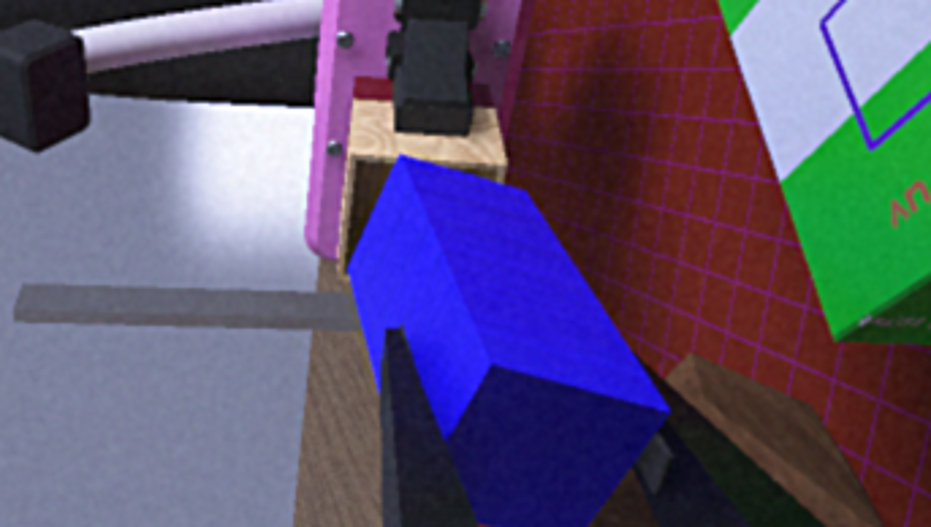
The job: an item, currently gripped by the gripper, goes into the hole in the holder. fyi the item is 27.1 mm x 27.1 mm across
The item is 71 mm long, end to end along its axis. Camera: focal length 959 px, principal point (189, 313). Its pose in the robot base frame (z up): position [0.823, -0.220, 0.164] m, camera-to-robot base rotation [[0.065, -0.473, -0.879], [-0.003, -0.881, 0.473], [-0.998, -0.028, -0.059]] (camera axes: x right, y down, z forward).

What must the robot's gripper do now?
Swing the item's back end 9° left and 2° farther from the camera, pivoting on its tip. Roll it 17° counterclockwise, as seen from its back end. Shift the item 3.6 mm left and 12.3 mm farther from the camera. Then slide it straight in.

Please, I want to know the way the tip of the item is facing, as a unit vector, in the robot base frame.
[-0.49, 0.87, -0.05]

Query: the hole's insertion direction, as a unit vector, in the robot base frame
[-0.41, 0.89, -0.19]

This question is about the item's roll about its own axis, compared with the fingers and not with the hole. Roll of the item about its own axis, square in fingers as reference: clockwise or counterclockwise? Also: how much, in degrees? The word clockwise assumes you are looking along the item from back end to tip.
17° clockwise

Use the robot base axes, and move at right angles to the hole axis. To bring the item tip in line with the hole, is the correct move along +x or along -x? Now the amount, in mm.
11.7 mm -x
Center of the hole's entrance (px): (416, 225)
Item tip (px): (434, 230)
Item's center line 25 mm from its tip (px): (461, 293)
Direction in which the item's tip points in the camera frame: [0.02, -0.53, 0.85]
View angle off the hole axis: 31°
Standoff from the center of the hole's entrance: 23.2 mm
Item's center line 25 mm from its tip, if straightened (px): (439, 300)
